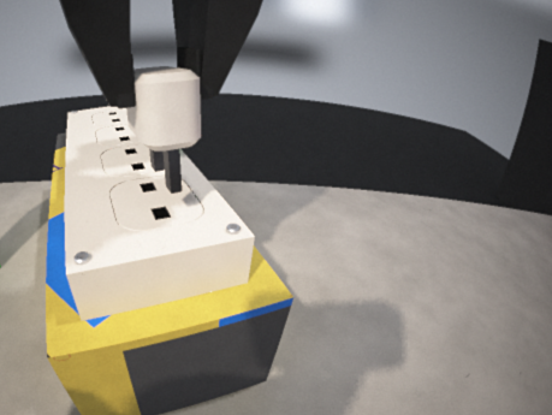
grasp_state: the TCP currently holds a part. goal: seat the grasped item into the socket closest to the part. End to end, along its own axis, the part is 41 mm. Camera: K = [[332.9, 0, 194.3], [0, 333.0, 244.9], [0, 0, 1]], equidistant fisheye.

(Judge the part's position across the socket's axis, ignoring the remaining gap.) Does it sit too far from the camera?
No.
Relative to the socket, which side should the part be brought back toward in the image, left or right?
Left
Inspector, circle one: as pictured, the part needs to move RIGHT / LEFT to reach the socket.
Left
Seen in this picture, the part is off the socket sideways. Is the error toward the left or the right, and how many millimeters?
Toward the right, 4.7 mm
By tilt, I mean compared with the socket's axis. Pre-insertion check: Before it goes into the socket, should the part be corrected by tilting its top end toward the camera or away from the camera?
Its top end should be tilted 3° toward the camera.
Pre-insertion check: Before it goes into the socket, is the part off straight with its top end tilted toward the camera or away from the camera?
Its top end is tilted 3° away from the camera.
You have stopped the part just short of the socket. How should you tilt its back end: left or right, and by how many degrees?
Right, 2°
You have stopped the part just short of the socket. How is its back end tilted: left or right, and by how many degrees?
Left, 2°
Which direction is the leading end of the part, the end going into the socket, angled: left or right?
right
